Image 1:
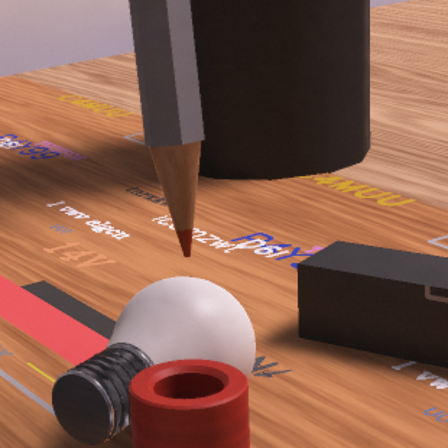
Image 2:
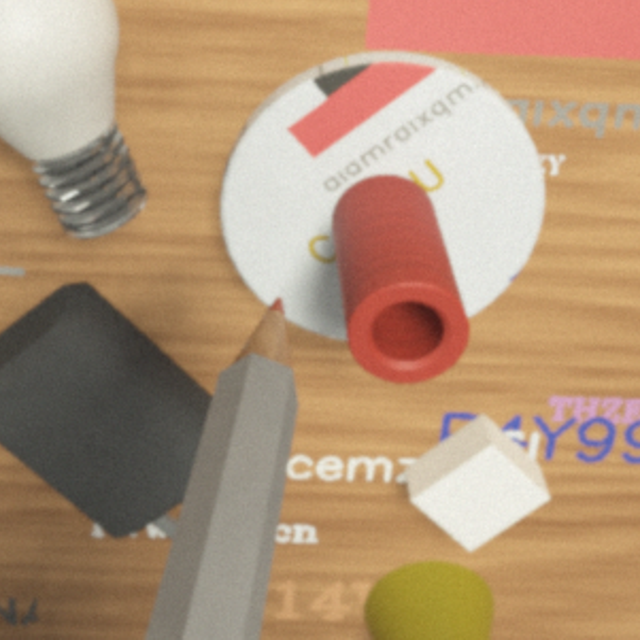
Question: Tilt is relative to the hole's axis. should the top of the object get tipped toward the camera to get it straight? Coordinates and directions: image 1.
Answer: yes
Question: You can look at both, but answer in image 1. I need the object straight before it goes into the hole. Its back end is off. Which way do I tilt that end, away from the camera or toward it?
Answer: Toward the camera.
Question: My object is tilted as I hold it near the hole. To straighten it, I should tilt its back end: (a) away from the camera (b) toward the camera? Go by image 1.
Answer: b
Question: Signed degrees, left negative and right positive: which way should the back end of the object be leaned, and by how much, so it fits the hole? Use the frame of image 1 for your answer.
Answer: +3°
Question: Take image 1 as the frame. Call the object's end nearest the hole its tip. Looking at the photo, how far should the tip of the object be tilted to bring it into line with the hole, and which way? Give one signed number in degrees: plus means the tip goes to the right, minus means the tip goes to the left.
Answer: -3°
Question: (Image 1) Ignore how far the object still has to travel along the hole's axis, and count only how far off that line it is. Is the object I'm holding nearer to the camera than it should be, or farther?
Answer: It's farther than it should be.
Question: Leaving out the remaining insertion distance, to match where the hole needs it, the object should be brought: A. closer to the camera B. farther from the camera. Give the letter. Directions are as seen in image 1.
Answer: A
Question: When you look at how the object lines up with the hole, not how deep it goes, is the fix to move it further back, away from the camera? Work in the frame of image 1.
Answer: No
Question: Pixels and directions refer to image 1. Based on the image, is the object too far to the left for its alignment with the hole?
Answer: No
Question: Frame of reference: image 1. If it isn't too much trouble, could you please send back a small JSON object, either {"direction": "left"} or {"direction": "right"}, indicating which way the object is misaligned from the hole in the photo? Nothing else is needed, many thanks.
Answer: {"direction": "right"}
